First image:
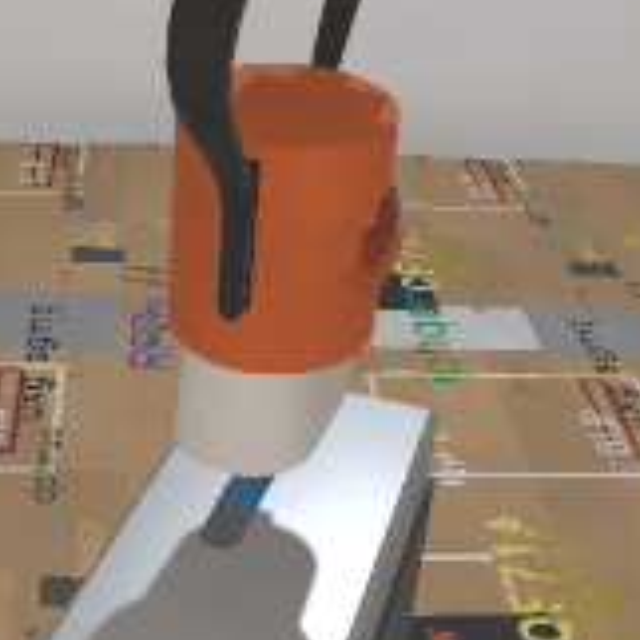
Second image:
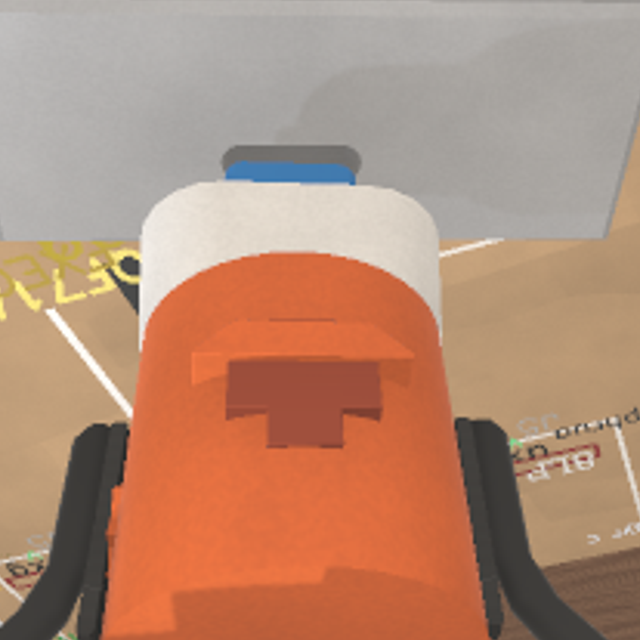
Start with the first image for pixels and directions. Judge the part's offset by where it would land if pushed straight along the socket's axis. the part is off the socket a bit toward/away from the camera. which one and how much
toward, 0.9 mm

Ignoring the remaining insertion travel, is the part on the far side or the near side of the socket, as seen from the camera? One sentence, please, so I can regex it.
It is on the near side.

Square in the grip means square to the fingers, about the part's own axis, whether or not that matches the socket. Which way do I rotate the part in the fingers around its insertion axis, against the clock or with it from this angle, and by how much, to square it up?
Against the clock, 3°

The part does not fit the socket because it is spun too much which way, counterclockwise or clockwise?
clockwise

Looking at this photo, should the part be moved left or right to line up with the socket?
It should be moved left.
